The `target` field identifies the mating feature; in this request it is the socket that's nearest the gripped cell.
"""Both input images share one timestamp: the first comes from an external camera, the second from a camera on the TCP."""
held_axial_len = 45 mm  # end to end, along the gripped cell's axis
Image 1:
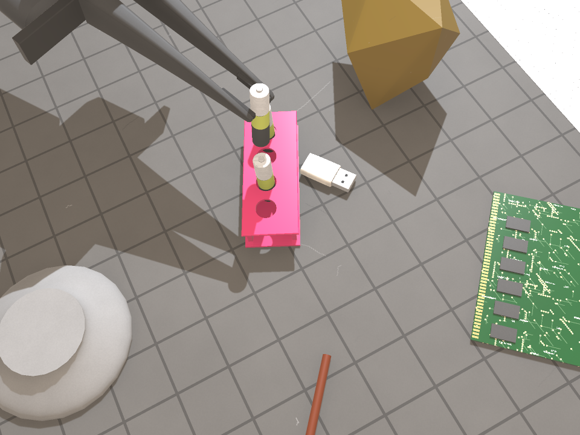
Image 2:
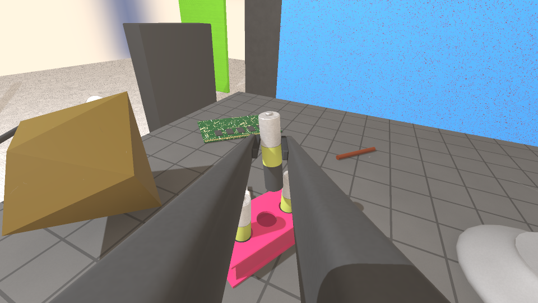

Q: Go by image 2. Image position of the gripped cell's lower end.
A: [274, 186]

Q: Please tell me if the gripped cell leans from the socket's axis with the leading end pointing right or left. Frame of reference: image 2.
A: right

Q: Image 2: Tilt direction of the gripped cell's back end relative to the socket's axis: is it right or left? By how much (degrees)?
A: 6.7° left

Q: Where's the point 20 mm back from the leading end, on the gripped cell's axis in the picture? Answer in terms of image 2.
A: [272, 157]

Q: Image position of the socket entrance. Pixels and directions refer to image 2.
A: [266, 218]

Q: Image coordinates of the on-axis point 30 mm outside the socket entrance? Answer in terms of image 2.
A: [268, 180]

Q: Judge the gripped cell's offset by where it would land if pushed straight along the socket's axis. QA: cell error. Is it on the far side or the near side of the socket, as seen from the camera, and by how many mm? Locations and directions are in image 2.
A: Far side, 2.0 mm

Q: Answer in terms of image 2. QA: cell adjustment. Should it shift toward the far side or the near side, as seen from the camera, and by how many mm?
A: Near side, 2.0 mm

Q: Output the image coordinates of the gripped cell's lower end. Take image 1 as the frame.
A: [261, 140]

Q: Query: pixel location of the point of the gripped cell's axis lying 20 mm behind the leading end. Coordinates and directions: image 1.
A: [260, 118]

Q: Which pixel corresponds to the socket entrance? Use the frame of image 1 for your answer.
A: [266, 156]

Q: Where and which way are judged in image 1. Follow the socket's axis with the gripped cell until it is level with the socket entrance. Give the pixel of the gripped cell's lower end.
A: [265, 161]

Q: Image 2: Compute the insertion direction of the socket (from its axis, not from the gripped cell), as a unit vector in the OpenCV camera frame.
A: [-0.05, 0.86, 0.51]

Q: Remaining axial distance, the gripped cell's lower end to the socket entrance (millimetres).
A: 24.6 mm

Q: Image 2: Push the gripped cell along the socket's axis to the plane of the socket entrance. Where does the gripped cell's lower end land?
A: [272, 216]
